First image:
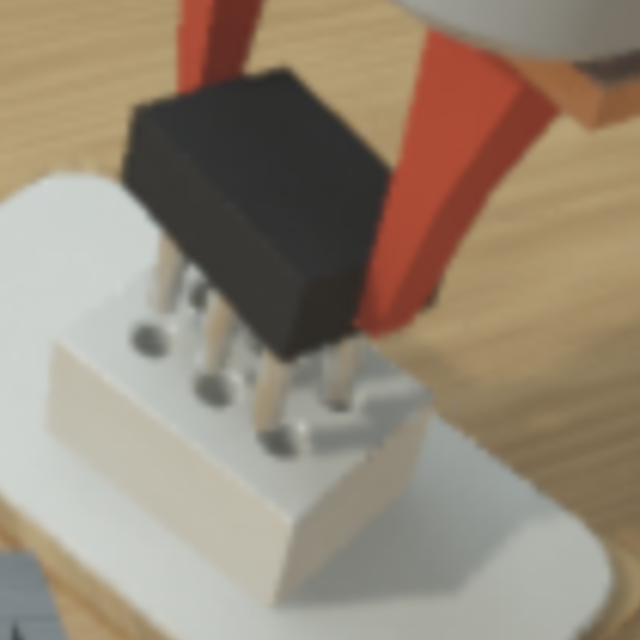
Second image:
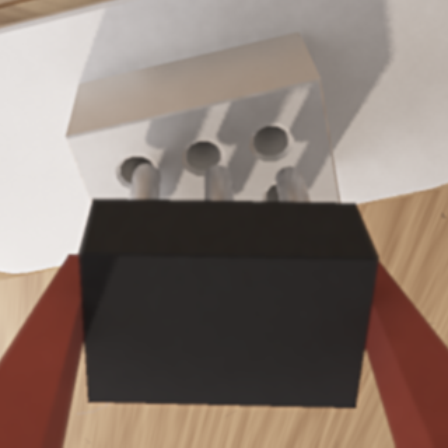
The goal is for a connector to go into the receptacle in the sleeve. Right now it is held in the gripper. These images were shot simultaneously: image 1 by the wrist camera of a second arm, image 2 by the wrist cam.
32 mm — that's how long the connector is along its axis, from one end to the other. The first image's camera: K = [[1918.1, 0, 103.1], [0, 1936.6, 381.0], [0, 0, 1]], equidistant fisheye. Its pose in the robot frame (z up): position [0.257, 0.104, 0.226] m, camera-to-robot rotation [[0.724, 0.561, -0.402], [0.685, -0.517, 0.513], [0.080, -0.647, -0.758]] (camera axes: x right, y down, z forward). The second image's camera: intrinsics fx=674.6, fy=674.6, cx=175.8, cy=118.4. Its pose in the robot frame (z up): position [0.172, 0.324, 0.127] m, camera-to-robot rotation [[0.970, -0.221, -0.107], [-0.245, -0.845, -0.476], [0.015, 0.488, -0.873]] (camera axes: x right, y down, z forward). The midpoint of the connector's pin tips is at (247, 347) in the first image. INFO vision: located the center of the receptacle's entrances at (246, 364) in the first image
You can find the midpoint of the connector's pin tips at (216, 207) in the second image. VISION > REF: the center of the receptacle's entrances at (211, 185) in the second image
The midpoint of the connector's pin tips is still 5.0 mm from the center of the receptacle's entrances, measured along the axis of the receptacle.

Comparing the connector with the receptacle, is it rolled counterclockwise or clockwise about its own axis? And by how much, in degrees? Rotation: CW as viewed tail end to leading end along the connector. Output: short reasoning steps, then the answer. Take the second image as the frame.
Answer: Across its leading end, its midline runs from (137, 206) to (295, 209)
Matched to the receptacle, that would run from (140, 223) to (294, 192)
So it's rolled about 14° clockwise
Answer: Clockwise, 14 deg
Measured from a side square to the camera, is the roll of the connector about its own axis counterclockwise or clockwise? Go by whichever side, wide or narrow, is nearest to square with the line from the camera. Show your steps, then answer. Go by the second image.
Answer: Across its leading end, its midline runs from (137, 206) to (295, 209)
Square to the camera, that would run from (138, 212) to (296, 203)
So it's rolled about 5° clockwise
Answer: Clockwise
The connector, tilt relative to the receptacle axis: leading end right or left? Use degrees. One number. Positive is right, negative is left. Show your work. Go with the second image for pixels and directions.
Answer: Leading end at (216, 207)
30 mm back along its center line: (224, 326)
If it were straight, that would be at (231, 342)
The difference has a component of 5.9 px left
At about 7.52 px/mm, that's 5.9 / 7.52 = 0.8 mm
Its tail end leans asin(0.8 / 30) = 2° that way, so its leading end points right
Answer: 2
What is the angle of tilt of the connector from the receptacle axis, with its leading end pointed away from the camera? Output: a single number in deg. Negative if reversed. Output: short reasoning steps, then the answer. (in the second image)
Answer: Leading end at (216, 207)
30 mm back along its center line: (224, 326)
If it were straight, that would be at (231, 342)
The difference has a component of 15.7 px closer to the camera
At about 5.37 px/mm, that's 15.7 / 5.37 = 2.9 mm
Its tail end leans asin(2.9 / 30) = 6° that way, so its leading end points farther from the camera
Answer: 6
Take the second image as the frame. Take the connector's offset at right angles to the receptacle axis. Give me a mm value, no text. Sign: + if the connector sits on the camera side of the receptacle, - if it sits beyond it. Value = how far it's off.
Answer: -1.3
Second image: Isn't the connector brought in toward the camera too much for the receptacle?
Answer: No
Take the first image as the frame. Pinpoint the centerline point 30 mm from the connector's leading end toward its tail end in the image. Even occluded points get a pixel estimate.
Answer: (292, 175)
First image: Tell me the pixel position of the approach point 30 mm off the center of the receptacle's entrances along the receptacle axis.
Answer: (278, 209)
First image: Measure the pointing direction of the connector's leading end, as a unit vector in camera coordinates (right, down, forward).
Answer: [-0.14, 0.70, 0.70]
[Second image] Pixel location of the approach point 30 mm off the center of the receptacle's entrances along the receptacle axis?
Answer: (224, 309)
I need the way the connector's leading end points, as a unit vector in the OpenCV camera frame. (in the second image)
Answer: [0.02, -0.40, 0.91]
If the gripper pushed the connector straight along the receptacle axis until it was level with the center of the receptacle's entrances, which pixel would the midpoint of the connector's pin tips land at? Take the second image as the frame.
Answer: (214, 191)
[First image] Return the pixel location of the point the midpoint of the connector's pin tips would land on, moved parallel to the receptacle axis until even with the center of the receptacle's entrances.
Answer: (242, 371)
